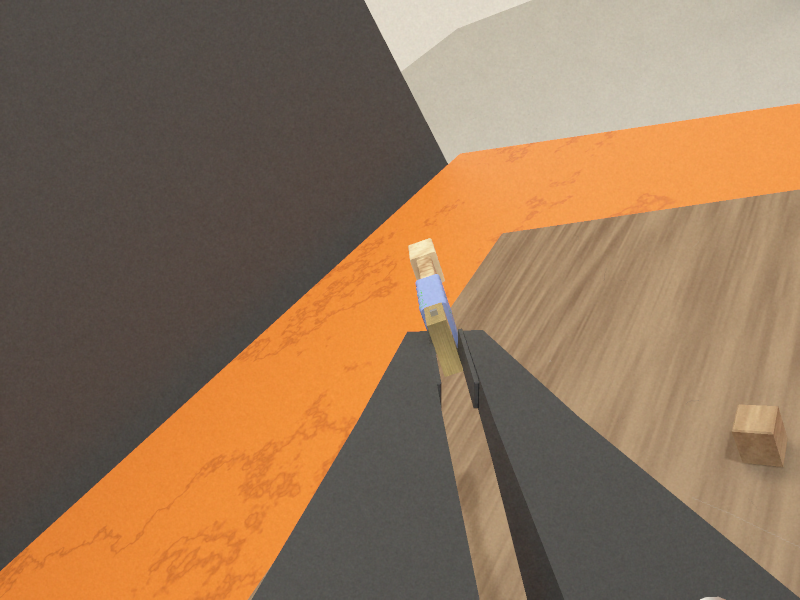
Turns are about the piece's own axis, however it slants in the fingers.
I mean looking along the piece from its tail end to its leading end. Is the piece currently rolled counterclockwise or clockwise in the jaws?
counterclockwise

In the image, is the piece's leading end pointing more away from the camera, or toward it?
away
